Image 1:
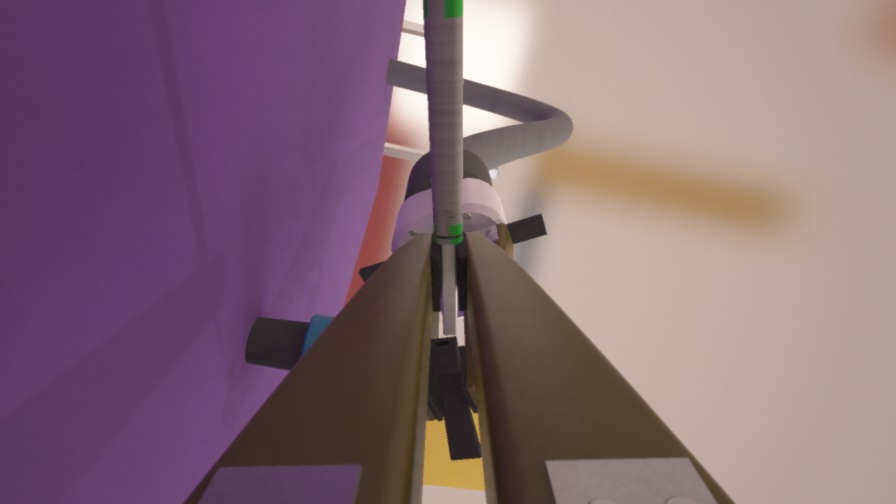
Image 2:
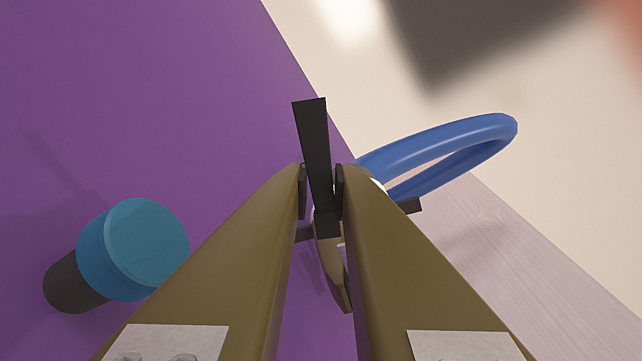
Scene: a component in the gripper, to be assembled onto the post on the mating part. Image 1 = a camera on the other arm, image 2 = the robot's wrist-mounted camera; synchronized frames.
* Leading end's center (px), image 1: (442, 343)
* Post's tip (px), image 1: (450, 333)
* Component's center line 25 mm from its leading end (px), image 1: (453, 393)
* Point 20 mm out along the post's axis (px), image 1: (451, 366)
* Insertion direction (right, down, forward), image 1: [-0.02, -0.77, -0.64]
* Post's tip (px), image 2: (341, 244)
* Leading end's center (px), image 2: (329, 234)
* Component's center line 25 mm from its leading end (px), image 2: (321, 182)
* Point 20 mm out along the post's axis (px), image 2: (330, 212)
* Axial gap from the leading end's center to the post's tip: 11.7 mm
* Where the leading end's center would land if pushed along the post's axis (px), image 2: (336, 253)
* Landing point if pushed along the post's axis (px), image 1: (441, 323)
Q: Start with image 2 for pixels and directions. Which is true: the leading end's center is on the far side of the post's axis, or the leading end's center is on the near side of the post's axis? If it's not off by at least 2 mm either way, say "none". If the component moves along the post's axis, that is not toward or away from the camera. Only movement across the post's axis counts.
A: Near side
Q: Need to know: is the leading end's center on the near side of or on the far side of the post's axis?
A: Near side
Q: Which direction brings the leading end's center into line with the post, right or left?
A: Right
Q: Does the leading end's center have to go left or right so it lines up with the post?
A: Right
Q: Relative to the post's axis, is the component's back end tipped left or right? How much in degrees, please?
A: 11.1 degrees right
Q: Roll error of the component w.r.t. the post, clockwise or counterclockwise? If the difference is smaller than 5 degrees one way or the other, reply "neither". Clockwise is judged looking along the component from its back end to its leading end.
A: neither
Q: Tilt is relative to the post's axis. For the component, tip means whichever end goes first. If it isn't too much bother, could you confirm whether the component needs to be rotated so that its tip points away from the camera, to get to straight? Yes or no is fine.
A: Yes
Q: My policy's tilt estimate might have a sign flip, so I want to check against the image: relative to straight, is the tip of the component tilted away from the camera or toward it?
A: The tip is tilted toward the camera.
